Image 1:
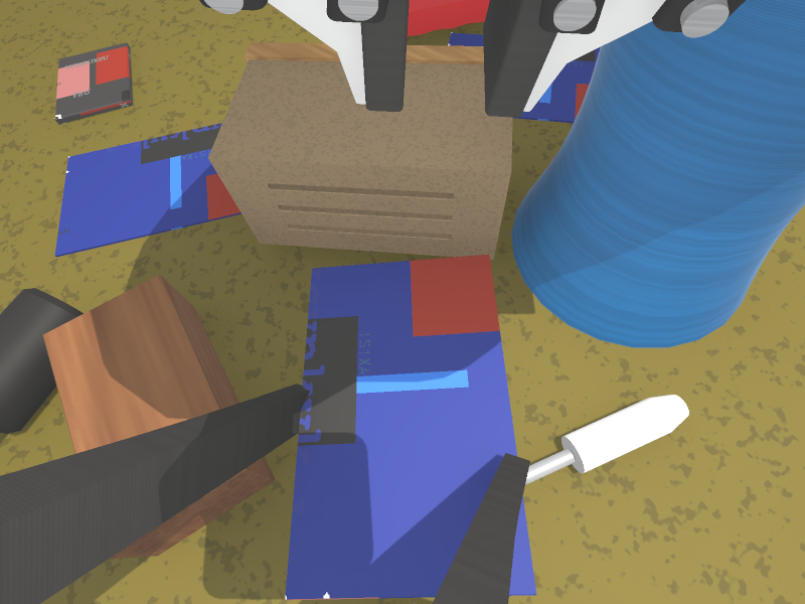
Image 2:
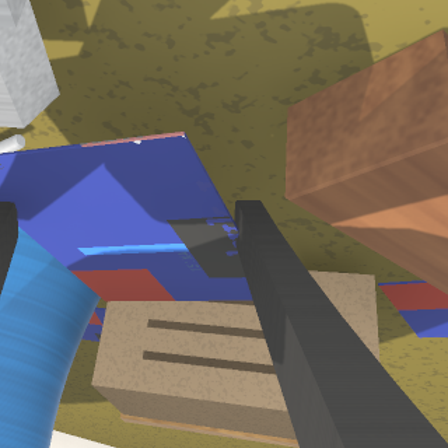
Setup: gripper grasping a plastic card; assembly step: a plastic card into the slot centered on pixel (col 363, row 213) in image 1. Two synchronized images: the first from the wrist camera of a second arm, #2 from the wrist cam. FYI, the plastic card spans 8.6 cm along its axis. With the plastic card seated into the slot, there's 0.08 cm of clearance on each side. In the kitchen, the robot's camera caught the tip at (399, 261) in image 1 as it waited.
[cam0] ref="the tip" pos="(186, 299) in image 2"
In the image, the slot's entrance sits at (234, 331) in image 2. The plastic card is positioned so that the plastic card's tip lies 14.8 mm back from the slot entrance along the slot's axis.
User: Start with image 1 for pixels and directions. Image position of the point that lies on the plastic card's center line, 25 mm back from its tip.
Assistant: (401, 337)
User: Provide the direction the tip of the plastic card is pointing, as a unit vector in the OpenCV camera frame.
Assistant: [-0.03, -0.88, 0.48]
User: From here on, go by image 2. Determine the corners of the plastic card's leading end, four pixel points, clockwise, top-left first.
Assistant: (110, 298), (271, 297), (271, 300), (109, 301)
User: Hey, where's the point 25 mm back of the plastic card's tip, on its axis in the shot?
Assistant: (158, 267)
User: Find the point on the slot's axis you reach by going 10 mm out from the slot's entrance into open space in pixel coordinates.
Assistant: (230, 320)
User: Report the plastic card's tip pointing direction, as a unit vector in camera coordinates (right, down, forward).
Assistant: [0.38, 0.56, 0.74]
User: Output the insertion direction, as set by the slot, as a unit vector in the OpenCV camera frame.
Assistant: [0.23, 0.59, 0.78]
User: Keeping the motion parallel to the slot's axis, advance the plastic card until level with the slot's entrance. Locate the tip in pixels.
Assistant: (193, 316)
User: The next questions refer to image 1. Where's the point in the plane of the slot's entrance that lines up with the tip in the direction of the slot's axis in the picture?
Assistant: (405, 222)
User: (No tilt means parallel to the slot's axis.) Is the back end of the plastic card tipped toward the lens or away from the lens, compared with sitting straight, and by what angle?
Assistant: Toward the lens, 3°
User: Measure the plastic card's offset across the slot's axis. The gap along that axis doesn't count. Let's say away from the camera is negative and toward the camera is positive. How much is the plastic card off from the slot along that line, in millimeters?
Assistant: -0.7 mm
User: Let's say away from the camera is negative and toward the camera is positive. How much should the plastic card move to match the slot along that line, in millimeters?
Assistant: +0.7 mm
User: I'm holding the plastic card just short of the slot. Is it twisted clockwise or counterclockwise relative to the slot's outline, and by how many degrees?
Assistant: Counterclockwise, 2 degrees.
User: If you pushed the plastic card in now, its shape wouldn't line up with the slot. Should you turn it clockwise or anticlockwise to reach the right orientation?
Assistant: Turn it clockwise.
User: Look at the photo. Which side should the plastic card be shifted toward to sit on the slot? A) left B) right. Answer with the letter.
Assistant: A
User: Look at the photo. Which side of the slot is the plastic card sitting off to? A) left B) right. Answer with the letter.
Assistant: B
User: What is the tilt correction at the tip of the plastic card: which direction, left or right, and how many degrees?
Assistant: Right, 8°
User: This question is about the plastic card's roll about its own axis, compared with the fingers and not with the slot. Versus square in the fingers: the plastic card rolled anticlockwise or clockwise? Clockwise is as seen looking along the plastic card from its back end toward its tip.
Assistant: clockwise
